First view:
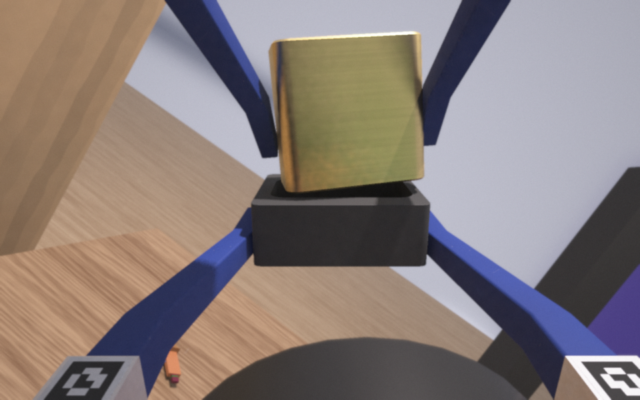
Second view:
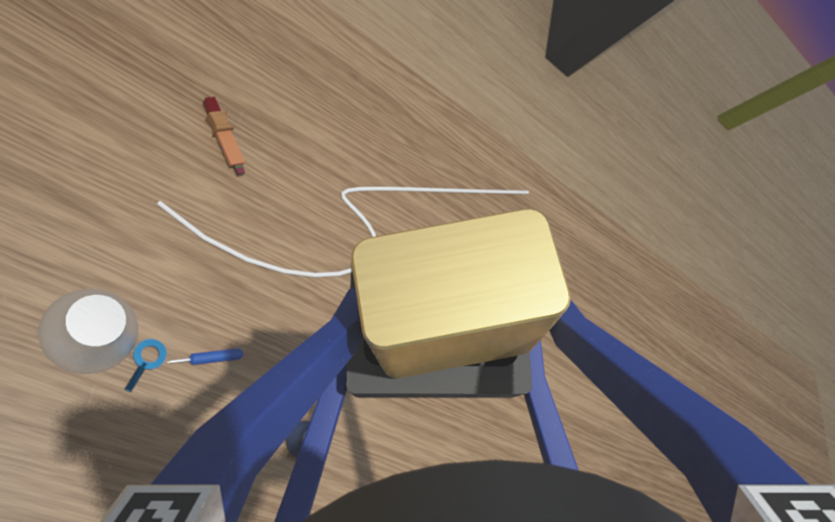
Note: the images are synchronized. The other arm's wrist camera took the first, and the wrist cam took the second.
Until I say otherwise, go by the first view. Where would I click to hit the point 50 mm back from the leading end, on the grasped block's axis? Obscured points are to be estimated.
(342, 63)
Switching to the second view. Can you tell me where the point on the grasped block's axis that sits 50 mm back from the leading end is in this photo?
(457, 284)
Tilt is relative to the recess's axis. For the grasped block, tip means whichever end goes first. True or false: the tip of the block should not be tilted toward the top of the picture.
False
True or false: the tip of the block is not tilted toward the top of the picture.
True
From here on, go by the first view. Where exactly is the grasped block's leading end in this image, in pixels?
(350, 180)
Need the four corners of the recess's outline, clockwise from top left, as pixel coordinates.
(277, 178), (400, 178), (415, 197), (268, 197)
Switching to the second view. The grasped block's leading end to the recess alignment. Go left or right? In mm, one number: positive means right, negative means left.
-4
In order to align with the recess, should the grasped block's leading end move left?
yes
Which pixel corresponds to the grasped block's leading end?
(453, 323)
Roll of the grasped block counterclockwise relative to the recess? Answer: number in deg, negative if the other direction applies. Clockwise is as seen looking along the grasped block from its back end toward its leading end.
11
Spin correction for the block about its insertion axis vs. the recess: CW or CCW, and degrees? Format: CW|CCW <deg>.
CW 11
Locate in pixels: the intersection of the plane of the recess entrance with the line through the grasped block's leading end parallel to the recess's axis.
(452, 324)
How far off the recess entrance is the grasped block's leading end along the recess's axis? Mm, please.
4 mm
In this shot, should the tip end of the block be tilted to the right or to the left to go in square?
It should be tilted to the left.
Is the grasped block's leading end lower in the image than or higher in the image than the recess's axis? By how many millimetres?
lower, 1 mm
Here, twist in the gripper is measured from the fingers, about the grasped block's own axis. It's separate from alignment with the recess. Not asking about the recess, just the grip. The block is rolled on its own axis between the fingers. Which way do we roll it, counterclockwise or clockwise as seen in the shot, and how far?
Clockwise, 11°
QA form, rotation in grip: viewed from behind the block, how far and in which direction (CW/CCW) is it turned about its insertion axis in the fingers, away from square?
11° CCW
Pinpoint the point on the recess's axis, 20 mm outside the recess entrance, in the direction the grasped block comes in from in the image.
(446, 310)
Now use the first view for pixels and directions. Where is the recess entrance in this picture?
(340, 187)
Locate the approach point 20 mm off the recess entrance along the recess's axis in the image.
(340, 143)
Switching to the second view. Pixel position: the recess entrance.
(441, 321)
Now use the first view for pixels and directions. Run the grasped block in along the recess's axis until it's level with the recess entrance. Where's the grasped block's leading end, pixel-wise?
(350, 187)
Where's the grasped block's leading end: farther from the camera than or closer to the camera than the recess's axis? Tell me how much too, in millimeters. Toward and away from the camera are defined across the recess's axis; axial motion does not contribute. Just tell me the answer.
closer, 1 mm
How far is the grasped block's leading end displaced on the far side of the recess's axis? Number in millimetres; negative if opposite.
-1
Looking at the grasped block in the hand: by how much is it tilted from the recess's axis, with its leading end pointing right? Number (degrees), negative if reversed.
5
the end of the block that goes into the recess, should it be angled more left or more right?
left
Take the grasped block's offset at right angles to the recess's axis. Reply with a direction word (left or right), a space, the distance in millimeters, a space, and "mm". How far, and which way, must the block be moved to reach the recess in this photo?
left 4 mm
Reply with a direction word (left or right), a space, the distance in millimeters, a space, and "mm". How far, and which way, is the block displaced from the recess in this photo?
right 4 mm
